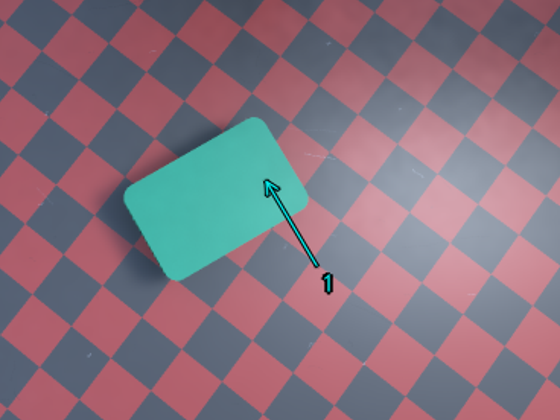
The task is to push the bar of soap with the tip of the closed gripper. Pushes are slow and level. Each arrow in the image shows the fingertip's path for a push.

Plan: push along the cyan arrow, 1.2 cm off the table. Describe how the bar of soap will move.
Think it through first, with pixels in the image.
The push goes from (316, 265) to (266, 181).
In the image, it goes mostly up.
The center of mass is at (213, 198).
The push's line passes right of the center of mass.
Pushing up, right of the center of mass, turns it counterclockwise.
Answer: It slides, and turns counterclockwise by about 35° (seen from above).
